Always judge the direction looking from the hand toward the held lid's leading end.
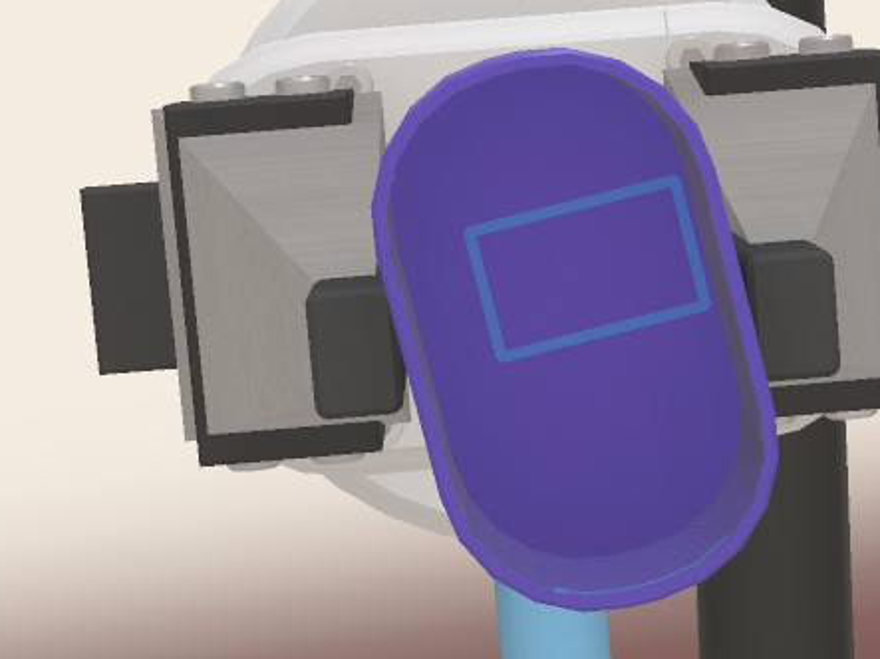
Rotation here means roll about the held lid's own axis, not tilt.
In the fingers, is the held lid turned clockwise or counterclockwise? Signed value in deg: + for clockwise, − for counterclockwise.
+10
